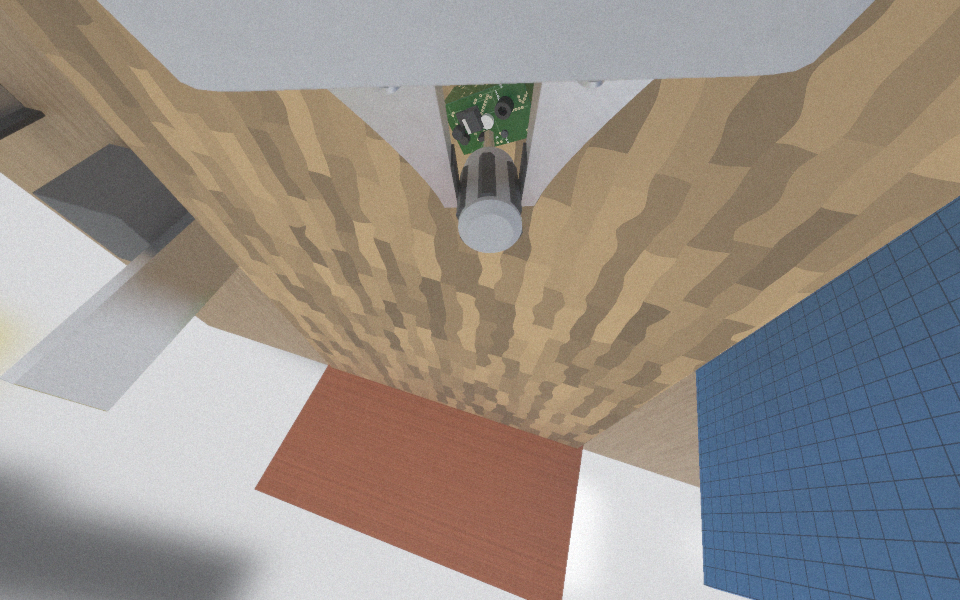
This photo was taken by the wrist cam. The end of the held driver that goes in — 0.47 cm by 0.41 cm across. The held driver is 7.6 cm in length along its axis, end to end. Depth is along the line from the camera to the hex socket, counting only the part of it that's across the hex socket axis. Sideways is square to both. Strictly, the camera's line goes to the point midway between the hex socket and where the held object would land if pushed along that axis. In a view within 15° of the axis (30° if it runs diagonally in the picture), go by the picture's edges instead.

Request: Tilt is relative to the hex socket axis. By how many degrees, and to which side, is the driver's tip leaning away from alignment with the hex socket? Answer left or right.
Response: 11 degrees, left
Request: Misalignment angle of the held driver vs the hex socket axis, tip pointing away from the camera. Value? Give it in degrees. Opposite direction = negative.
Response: 16
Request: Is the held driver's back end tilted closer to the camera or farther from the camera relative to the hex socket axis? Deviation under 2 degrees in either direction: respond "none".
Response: closer
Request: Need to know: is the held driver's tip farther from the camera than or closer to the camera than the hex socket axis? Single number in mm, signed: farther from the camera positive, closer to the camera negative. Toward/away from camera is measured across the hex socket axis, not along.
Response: -4.3
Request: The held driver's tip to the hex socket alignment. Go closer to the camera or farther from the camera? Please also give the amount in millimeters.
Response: 4.3 mm farther
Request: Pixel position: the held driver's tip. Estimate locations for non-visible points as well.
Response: (488, 134)
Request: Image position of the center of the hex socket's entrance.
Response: (502, 111)
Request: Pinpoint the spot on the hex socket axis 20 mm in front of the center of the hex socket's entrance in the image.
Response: (491, 132)
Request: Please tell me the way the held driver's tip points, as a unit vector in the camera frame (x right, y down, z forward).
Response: [0.01, -0.73, 0.68]
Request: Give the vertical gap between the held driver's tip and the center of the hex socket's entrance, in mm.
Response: 29.0
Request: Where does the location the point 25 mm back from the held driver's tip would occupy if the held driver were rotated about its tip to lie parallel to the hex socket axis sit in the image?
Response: (471, 166)
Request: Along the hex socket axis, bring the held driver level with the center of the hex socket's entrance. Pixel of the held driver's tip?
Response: (505, 103)
